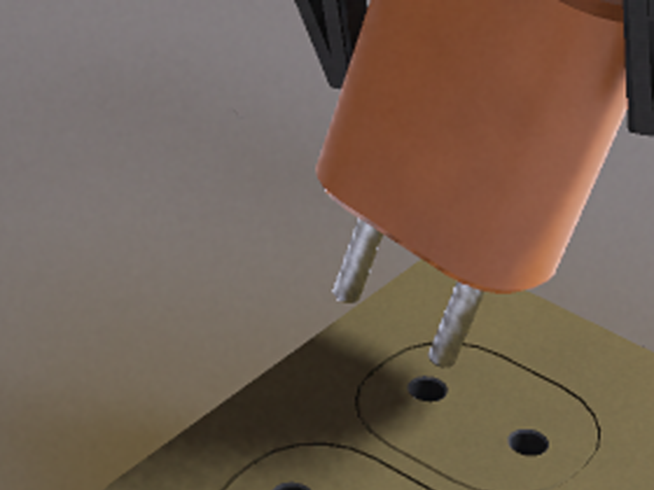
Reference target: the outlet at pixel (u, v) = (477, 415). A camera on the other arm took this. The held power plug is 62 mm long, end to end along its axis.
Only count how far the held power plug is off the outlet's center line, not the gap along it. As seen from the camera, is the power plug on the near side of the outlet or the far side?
far
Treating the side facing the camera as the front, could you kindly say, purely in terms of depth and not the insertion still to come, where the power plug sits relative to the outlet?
Behind it
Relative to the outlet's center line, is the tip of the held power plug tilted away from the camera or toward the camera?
toward
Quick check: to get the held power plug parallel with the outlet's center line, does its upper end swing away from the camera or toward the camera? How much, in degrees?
toward, 7.3 degrees
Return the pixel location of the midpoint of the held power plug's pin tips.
(392, 329)
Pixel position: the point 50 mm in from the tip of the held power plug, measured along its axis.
(507, 28)
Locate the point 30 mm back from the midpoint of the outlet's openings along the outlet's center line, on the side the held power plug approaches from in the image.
(502, 253)
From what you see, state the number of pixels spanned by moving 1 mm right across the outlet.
6.5
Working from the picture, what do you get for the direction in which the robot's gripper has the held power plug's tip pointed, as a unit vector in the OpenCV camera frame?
[-0.29, 0.74, 0.61]
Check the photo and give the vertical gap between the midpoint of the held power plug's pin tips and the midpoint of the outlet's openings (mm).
8.7 mm
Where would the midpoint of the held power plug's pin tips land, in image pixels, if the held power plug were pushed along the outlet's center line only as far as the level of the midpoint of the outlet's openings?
(387, 373)
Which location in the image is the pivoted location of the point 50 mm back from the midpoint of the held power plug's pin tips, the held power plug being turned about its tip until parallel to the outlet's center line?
(423, 29)
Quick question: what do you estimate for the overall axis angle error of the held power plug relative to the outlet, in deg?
14.9 degrees
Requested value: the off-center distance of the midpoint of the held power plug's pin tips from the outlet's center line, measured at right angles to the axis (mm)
16.5 mm
